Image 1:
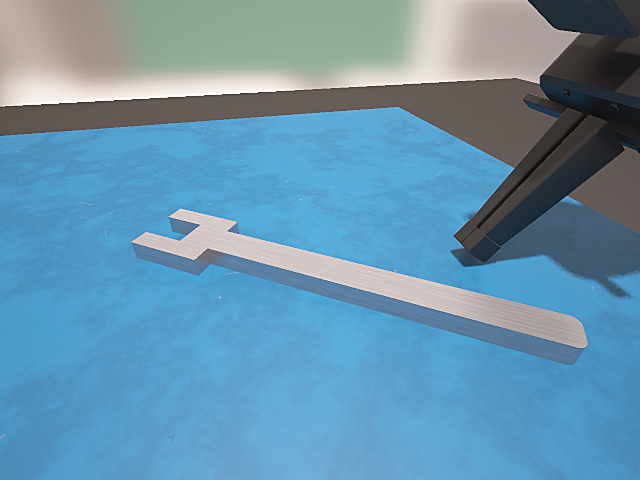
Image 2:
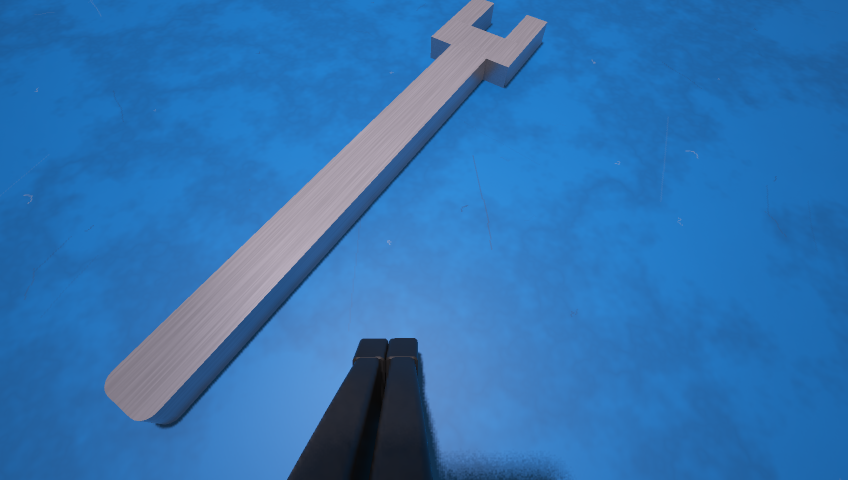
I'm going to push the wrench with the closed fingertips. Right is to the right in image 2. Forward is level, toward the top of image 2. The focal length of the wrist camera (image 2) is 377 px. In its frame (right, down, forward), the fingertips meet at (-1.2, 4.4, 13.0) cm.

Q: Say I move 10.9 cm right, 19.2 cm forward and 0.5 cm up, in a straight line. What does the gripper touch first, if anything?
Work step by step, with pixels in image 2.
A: Path of the gripper's tip: (389, 366) to (587, 30)
Height above the table: 0.8 cm to 1.4 cm
Nothing is in the way.
Answer: Nothing
